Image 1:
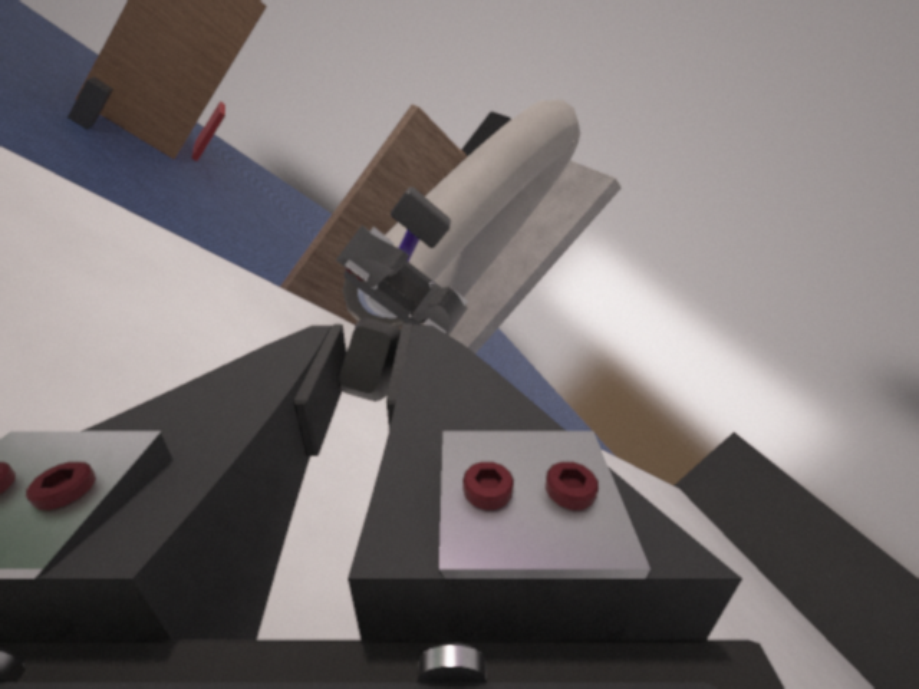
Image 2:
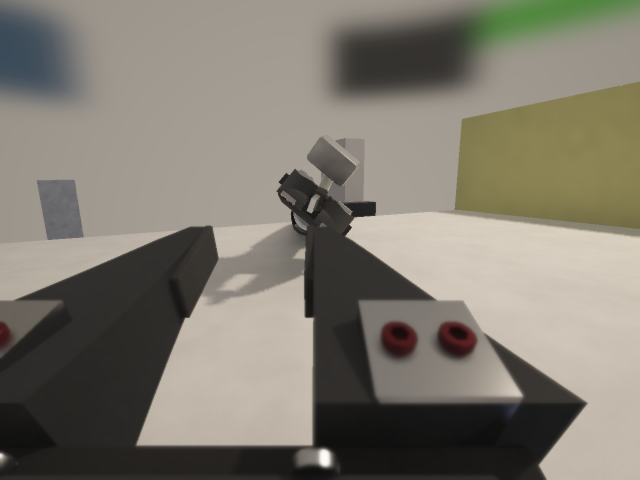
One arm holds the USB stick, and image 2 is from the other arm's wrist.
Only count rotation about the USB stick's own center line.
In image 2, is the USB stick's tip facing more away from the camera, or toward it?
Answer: Toward
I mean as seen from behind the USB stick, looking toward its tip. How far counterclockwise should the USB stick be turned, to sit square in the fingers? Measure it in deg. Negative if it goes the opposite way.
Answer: 16
